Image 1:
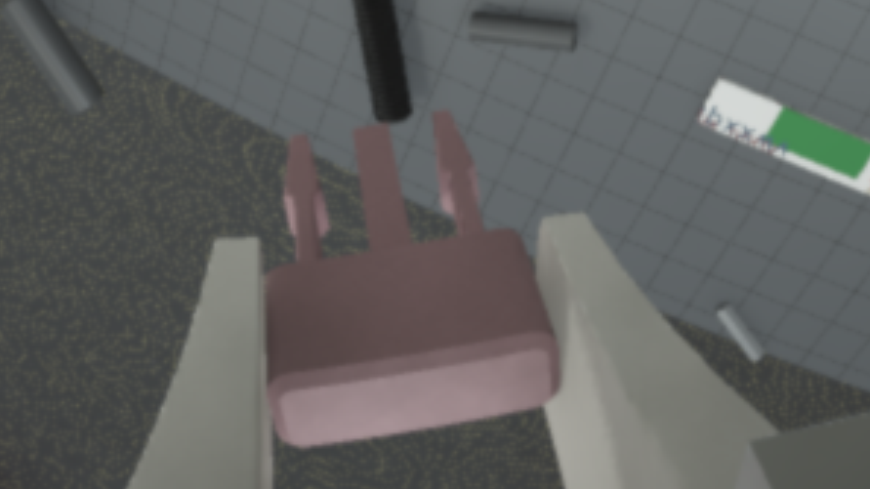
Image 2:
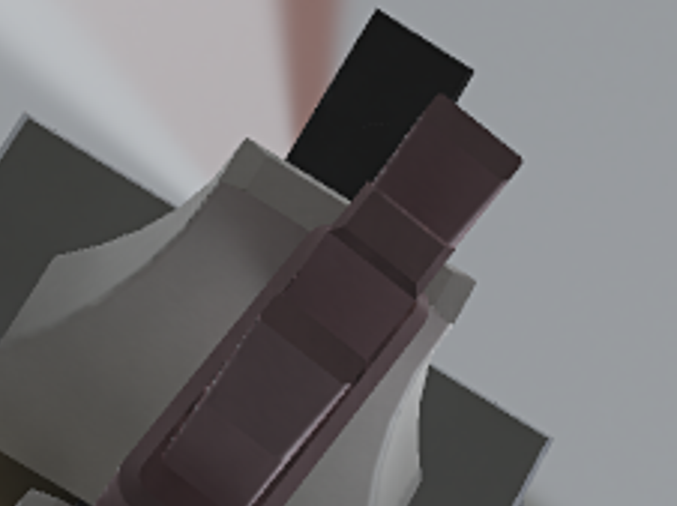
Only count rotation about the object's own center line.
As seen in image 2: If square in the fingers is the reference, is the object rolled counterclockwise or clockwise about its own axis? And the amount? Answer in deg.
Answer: Clockwise, 7°
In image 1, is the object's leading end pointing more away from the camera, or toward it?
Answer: Away
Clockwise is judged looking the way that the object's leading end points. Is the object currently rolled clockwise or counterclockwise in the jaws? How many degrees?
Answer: Counterclockwise, 7°
